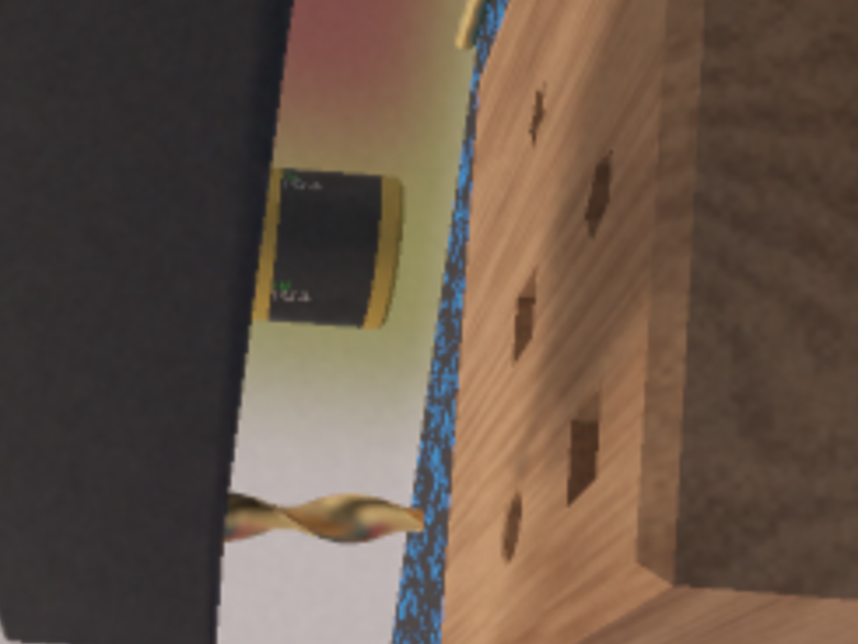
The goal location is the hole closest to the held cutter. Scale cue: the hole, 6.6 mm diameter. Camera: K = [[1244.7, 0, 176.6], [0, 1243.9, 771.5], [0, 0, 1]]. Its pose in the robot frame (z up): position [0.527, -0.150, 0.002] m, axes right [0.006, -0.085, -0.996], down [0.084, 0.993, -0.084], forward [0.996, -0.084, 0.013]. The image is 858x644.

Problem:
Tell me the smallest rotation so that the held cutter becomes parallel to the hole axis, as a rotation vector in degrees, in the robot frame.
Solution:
[4, 0, 0]
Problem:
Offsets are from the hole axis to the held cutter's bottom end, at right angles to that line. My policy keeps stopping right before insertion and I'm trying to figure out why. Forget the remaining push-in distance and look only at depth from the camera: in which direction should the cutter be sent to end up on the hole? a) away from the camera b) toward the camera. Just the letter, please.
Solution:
b
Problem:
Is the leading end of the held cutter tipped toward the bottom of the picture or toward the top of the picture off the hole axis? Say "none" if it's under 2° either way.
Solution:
up
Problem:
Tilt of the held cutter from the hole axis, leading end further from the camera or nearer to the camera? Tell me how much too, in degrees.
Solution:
1° further
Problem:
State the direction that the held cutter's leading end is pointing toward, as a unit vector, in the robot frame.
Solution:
[0.00, -0.07, -1.00]
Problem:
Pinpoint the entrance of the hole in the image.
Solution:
[511, 526]
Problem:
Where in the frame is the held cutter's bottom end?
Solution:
[419, 519]
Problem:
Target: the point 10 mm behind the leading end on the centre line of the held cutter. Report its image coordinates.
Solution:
[315, 518]
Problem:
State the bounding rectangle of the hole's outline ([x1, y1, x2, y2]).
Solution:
[501, 490, 520, 561]
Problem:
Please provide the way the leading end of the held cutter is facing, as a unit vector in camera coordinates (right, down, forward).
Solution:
[1.00, 0.02, 0.00]
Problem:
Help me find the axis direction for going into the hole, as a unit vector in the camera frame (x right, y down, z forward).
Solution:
[1.00, 0.08, -0.01]
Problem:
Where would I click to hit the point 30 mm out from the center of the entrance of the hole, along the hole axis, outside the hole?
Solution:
[192, 500]
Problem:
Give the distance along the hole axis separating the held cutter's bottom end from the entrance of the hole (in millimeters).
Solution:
8.1
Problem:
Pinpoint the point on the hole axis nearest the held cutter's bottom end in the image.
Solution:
[424, 519]
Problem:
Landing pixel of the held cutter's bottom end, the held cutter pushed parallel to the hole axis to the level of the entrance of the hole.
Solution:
[503, 526]
